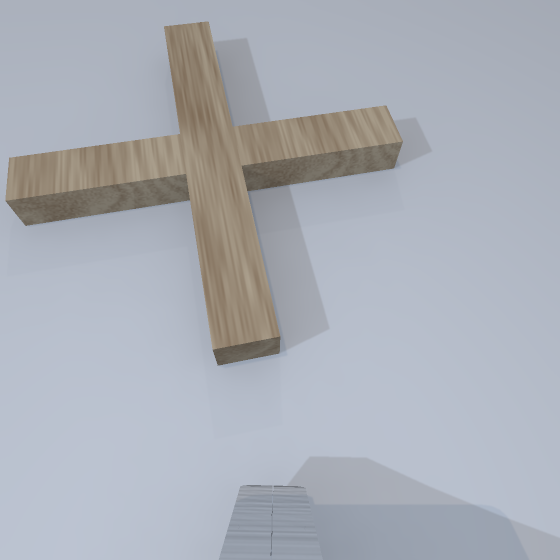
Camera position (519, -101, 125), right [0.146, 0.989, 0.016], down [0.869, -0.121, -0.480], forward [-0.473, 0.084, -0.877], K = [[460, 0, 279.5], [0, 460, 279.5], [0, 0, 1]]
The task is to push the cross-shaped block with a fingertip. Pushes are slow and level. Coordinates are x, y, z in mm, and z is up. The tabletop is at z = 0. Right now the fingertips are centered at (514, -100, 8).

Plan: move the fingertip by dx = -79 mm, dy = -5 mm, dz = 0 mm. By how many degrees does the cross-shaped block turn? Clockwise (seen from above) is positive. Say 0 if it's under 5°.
0
